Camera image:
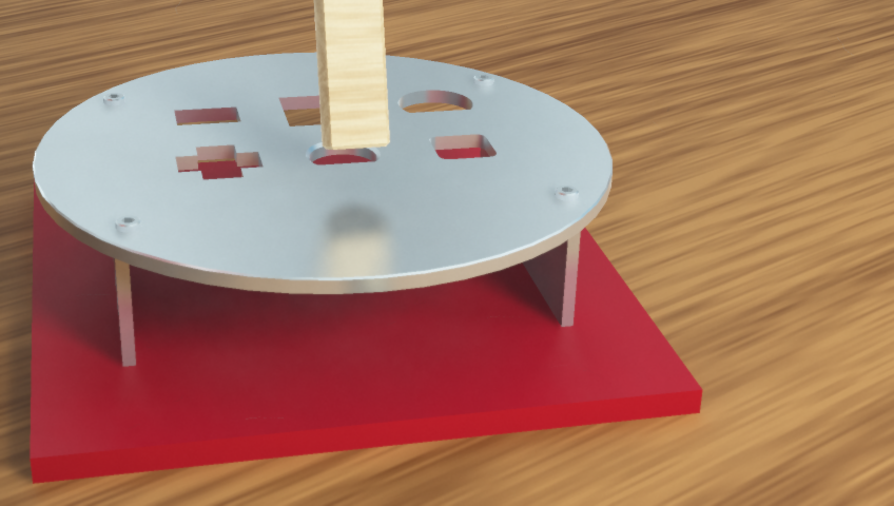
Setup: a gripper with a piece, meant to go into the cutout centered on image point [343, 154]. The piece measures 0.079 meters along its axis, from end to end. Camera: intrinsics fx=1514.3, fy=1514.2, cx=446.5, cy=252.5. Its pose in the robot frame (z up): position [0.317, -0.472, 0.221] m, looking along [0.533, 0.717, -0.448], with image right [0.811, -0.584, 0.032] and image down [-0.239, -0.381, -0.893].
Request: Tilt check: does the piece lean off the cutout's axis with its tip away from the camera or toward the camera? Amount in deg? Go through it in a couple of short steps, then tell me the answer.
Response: If it were straight, the piece would be seen about 67° from end-on
It's seen about 87° from end-on
Its back end leans 87 - 67 = 20° away from the camera, so its tip points toward the camera
Answer: toward, 20 degrees
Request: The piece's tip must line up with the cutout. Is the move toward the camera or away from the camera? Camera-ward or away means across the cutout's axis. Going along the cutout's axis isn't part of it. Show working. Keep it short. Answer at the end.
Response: Tip at (356, 147), cutout at (343, 154)
Gap along the axis ≈ 10.1 mm
Pushed straight in, it lands at (356, 186)
Its miss has a component of 32.3 px toward the camera
Scale that way ≈ 1.65 px/mm
Offset = 32.3 / 1.65 = 19.6 mm
Answer: away
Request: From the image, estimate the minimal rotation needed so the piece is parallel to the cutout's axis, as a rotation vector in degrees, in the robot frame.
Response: [18, -8, 0]
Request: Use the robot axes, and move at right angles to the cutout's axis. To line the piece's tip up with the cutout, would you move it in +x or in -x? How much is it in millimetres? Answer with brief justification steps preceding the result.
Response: Move right ≈ -3.2 mm, along [0.84, -0.54, 0.00]
Move away from the camera ≈ 19.6 mm, along [0.54, 0.84, 0.00]
x: -3.2 × 0.84 + 19.6 × 0.54 = 7.9 mm
Answer: +x, 7.9 mm
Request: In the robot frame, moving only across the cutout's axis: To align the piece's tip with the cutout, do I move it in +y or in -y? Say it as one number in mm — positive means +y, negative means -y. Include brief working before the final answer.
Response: Move right ≈ -3.2 mm, along [0.84, -0.54, 0.00]
Move away from the camera ≈ 19.6 mm, along [0.54, 0.84, 0.00]
y: -3.2 × -0.54 + 19.6 × 0.84 = 18.2 mm
Answer: 18.2
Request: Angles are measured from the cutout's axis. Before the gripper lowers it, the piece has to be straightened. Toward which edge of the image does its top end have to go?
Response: Right
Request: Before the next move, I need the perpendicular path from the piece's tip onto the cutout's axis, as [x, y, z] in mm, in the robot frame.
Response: [7.9, 18.2, 0.0]
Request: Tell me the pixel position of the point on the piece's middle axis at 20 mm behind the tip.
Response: (351, 61)
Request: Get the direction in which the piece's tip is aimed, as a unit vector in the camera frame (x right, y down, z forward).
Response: [0.05, 0.99, 0.13]
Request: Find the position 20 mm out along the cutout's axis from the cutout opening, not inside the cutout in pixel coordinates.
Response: (343, 78)
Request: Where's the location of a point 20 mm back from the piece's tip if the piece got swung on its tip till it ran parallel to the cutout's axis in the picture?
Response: (356, 66)
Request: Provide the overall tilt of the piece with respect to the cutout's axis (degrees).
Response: 20 degrees
